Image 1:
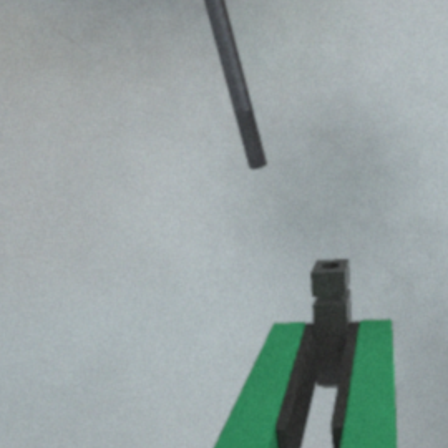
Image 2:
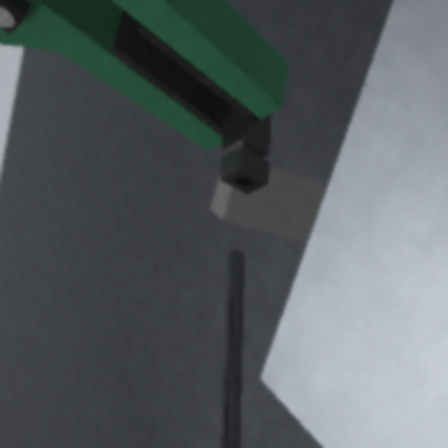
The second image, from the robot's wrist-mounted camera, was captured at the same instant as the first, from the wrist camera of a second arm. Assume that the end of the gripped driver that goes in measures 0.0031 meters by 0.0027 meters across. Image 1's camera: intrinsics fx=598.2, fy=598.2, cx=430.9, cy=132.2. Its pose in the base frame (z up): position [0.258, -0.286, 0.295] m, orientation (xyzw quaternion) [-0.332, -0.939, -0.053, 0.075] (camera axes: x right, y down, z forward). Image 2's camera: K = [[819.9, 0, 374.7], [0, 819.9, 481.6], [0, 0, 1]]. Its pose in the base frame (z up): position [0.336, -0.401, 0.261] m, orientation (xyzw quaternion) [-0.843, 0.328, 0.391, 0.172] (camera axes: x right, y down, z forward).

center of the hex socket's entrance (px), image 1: x=330, y=265
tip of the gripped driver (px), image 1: x=258, y=167
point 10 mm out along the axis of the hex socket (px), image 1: x=327, y=214
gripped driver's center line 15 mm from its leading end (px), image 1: x=235, y=81
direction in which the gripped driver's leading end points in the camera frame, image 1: [0.18, 0.95, 0.24]
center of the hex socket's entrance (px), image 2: x=244, y=182
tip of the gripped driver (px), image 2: x=235, y=254
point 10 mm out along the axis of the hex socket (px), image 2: x=242, y=230
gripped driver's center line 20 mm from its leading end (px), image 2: x=233, y=355
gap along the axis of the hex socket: 21.2 mm
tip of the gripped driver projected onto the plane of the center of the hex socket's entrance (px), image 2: x=240, y=143
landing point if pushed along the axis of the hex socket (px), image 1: x=266, y=285
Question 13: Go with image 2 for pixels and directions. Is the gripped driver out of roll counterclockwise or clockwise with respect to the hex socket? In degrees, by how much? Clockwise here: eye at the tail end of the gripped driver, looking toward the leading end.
Hard to tell from this view: somewhere between 38° clockwise and 5° clockwise. A closer look or another angle would help.
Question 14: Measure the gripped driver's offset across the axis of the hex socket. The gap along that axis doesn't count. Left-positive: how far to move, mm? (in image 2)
-1.0 mm
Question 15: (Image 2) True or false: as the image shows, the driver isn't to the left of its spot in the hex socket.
False
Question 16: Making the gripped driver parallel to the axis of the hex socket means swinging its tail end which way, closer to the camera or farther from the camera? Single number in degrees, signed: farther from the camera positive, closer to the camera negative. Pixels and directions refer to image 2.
11
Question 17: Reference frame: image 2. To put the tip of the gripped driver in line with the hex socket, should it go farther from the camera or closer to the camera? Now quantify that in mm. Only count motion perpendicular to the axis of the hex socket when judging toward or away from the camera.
13.2 mm farther
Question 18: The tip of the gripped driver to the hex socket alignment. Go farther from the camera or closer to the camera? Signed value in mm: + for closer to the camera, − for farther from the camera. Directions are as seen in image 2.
-13.2
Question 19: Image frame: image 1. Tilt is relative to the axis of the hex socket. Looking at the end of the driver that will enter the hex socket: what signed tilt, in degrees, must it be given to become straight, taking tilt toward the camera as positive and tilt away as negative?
4°
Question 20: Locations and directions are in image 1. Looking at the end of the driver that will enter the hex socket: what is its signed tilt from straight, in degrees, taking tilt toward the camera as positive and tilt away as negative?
-4°
